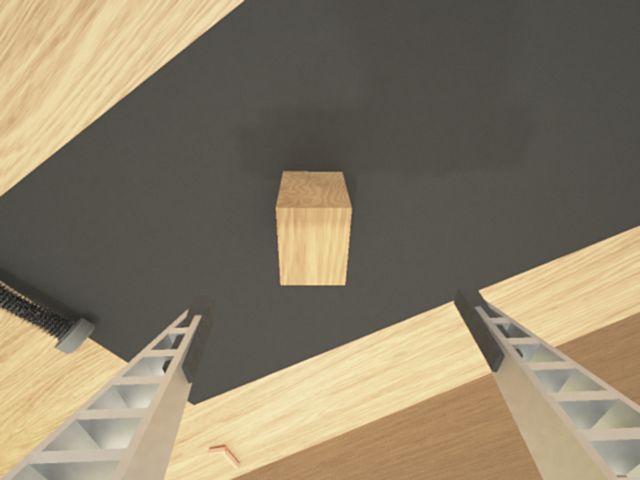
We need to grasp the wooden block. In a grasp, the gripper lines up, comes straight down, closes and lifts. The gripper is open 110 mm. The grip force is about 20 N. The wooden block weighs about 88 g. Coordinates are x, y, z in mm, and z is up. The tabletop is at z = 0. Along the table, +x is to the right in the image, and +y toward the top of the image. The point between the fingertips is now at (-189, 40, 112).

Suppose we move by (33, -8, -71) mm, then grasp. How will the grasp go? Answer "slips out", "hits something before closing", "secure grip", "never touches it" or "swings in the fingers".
hits something before closing

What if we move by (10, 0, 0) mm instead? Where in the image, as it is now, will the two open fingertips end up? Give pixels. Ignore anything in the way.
(238, 302) and (476, 295)

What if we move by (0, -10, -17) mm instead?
(228, 294) and (437, 288)

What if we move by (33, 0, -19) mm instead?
(291, 274) and (502, 268)

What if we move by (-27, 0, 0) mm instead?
(156, 304) and (397, 297)

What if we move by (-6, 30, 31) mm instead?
(156, 305) and (498, 294)

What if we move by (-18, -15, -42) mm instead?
(209, 270) and (392, 265)

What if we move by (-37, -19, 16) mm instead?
(130, 361) and (378, 353)
